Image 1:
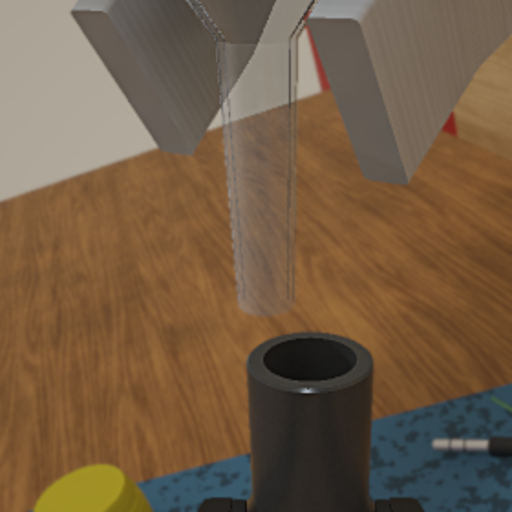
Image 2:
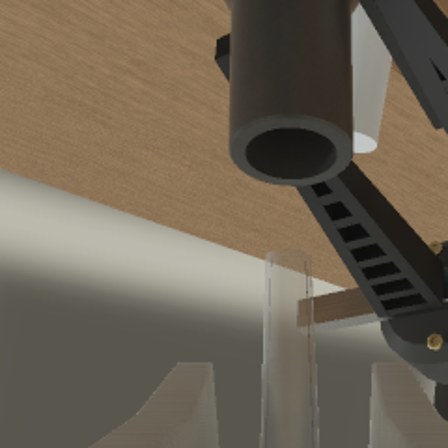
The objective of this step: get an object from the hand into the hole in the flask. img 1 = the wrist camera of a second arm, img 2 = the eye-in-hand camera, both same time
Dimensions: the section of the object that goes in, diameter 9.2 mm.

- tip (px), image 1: (266, 303)
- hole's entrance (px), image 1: (310, 358)
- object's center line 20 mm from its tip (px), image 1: (260, 150)
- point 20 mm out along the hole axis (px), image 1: (309, 226)
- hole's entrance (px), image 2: (291, 155)
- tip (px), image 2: (288, 257)
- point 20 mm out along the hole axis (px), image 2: (291, 282)
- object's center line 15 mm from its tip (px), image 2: (289, 348)
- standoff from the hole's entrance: 12 mm
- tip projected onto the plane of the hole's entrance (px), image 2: (288, 188)
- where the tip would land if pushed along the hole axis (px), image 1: (269, 384)
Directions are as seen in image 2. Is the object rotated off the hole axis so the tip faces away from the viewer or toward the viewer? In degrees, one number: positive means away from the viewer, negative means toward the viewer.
-1.2
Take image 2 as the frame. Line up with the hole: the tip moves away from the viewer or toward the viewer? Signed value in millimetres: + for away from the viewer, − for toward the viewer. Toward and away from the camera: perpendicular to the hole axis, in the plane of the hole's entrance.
-10
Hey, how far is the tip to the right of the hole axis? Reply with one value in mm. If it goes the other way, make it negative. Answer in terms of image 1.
-6
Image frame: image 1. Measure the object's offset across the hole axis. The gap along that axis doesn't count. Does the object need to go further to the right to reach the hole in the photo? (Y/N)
Y
